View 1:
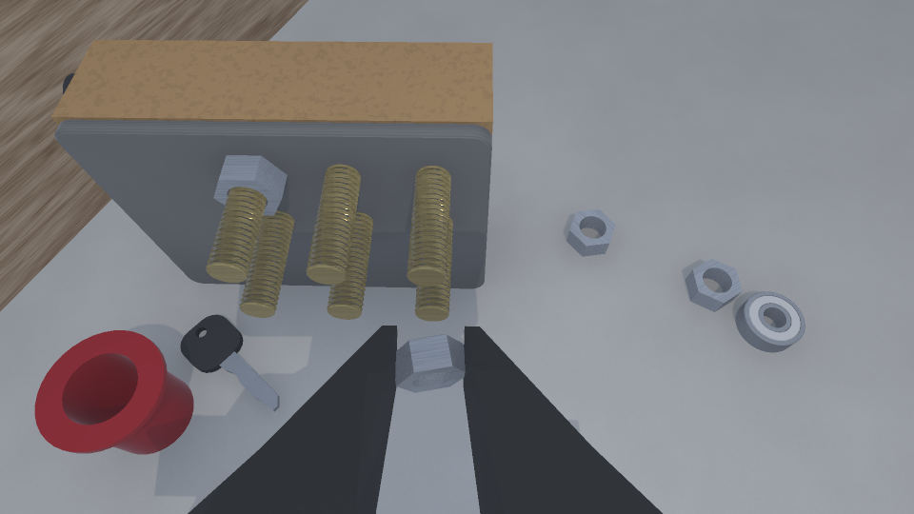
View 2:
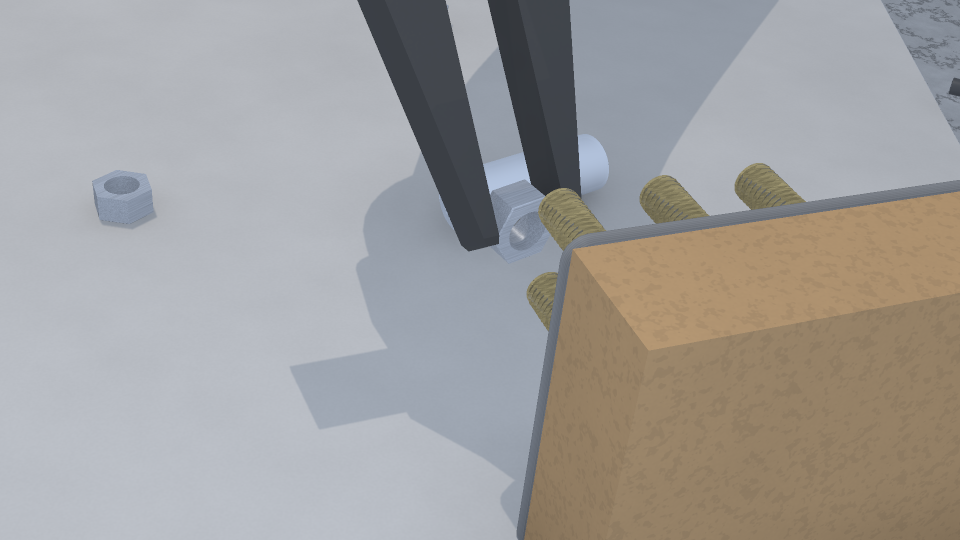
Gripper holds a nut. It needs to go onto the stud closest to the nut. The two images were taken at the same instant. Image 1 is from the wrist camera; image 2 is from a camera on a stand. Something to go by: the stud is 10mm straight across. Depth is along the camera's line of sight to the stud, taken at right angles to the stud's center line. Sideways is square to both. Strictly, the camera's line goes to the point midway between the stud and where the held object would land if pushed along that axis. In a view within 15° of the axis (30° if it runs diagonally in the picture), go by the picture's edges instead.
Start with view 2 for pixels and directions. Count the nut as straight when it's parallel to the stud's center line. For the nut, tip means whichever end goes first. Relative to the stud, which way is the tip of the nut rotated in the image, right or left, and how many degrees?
Right, 10.3 degrees
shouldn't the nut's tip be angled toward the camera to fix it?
yes
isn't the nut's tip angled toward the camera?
no
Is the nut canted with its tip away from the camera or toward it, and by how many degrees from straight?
Tip away from the camera, 7.4°
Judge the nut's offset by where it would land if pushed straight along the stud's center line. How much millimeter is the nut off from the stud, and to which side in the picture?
4 mm to the right
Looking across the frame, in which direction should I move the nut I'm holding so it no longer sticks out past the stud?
To the left.
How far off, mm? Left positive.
-4 mm
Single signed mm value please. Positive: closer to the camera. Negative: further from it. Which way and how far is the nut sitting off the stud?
6
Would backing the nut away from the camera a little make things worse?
No
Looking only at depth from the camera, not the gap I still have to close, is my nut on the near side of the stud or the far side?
It's on the near side.
